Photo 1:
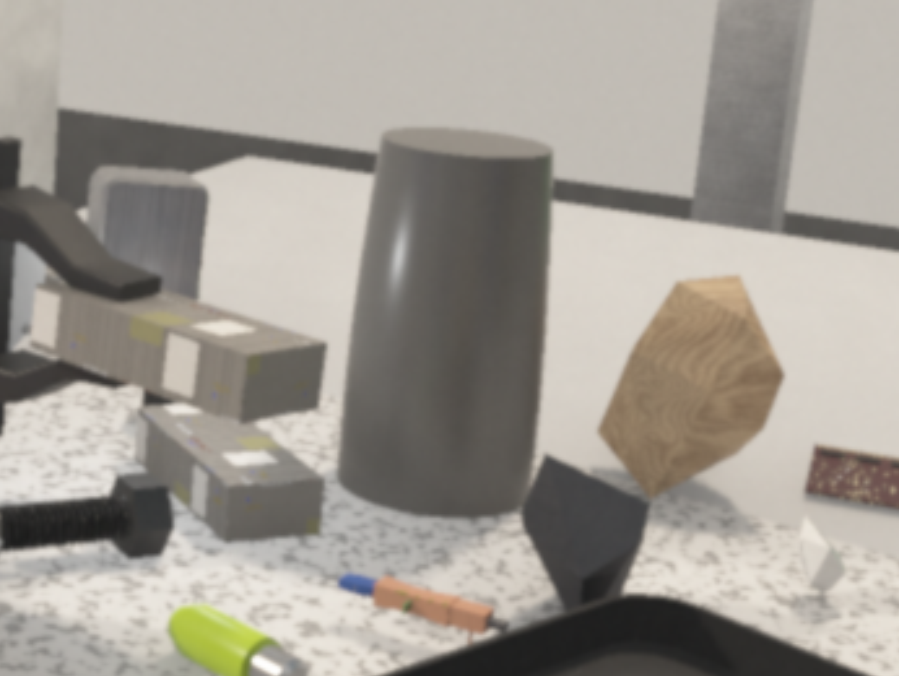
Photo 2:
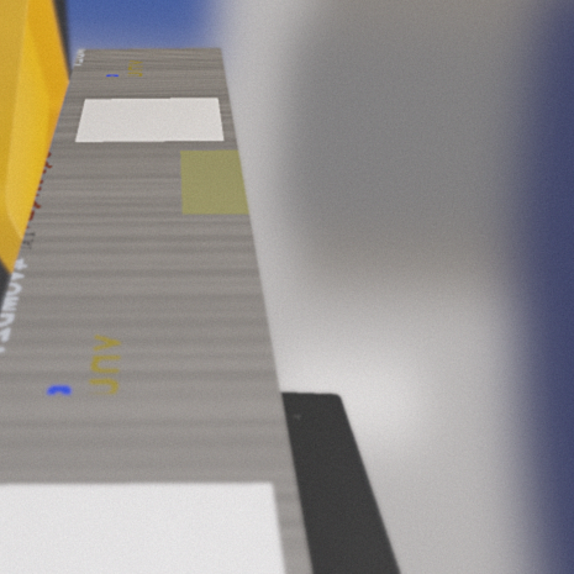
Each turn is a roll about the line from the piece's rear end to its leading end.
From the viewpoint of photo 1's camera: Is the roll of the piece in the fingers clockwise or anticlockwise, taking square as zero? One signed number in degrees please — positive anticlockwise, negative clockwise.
-3

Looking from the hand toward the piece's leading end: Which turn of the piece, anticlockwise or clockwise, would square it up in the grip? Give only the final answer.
Clockwise

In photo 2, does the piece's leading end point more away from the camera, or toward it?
Away
